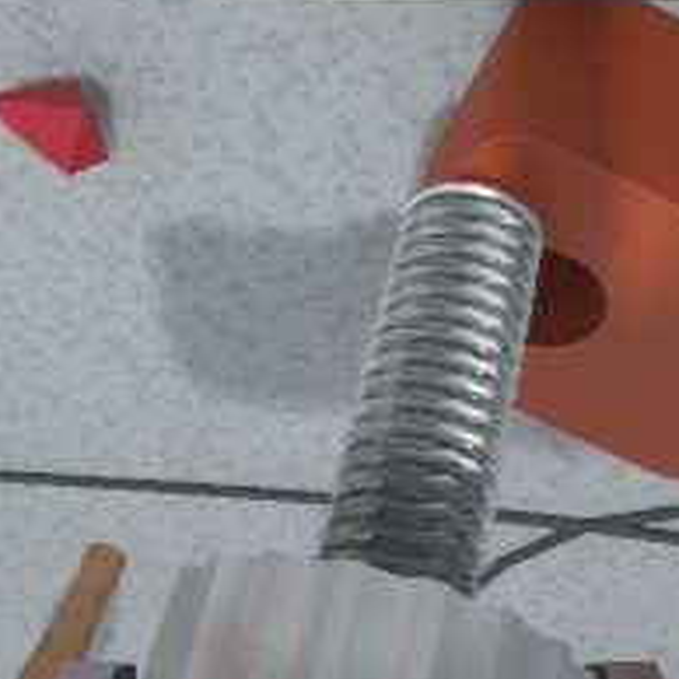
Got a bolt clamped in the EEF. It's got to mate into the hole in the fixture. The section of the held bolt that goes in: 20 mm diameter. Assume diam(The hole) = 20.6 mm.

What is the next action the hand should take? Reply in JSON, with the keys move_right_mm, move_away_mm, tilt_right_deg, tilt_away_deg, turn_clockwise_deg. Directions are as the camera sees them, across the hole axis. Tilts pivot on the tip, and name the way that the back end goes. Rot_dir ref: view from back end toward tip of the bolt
{"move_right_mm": 11.2, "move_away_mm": 13.4, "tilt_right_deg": -3, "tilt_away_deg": -11, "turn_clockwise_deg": 0}
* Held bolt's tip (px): (474, 222)
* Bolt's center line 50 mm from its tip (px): (396, 568)
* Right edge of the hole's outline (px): (605, 316)
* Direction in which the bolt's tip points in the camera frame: [0.23, -0.77, 0.60]
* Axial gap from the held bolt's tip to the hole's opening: 2.0 mm
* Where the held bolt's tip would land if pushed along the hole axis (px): (476, 213)
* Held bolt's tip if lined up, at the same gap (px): (534, 307)
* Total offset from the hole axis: 17.5 mm
